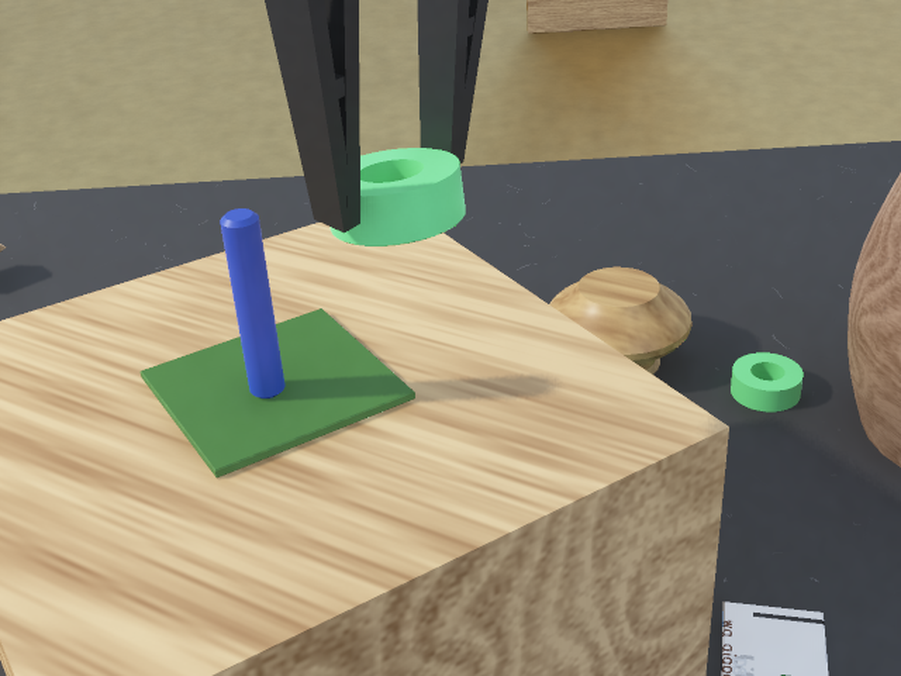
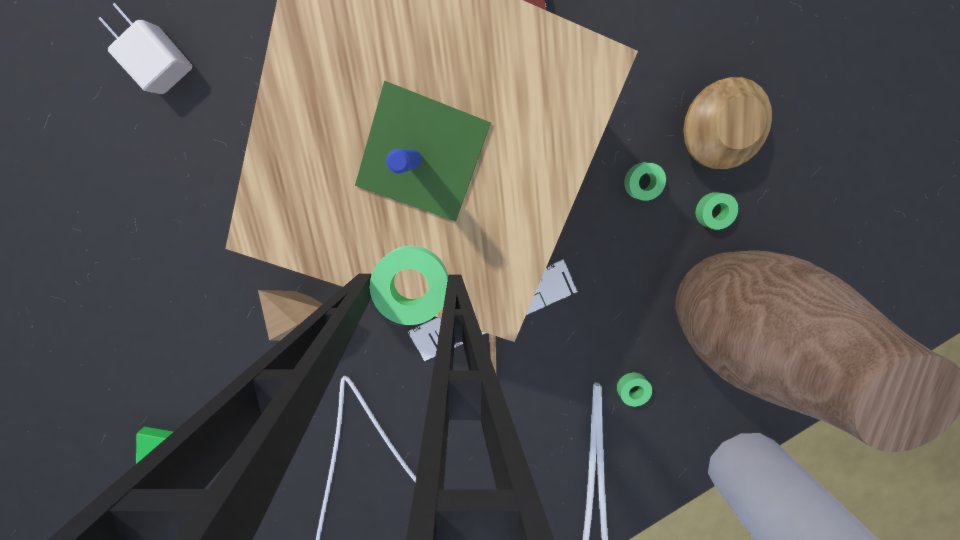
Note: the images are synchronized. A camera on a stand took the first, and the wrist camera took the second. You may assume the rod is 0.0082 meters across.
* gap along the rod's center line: 7.8 mm
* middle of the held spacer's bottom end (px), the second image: (412, 281)
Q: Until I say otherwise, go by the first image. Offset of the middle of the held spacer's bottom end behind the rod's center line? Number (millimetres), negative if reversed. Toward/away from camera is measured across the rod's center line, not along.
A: -27.3
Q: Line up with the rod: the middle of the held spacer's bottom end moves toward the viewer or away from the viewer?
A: away
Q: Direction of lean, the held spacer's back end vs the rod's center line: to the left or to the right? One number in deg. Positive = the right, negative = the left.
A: -3
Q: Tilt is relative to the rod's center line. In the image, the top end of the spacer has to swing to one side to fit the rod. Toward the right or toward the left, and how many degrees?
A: Toward the right, 3°
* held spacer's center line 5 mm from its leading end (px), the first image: (394, 195)
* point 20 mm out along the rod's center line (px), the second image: (387, 163)
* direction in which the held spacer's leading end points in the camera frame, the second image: [-0.06, -0.17, 0.98]
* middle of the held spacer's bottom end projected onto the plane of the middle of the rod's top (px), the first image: (401, 255)
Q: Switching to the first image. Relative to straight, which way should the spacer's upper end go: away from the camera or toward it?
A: Its upper end should go toward the camera.
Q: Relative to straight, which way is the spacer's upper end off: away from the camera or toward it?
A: Its upper end is off away from the camera.
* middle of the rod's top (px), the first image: (238, 214)
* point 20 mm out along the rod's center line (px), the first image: (224, 125)
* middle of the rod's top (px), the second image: (397, 161)
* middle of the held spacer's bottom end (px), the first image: (398, 219)
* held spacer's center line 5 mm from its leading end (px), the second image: (410, 284)
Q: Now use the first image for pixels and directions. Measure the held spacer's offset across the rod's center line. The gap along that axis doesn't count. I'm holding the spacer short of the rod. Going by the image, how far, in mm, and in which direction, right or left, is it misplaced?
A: 31.6 mm, right
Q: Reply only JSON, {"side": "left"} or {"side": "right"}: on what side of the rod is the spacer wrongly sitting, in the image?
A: {"side": "right"}
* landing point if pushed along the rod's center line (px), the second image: (414, 275)
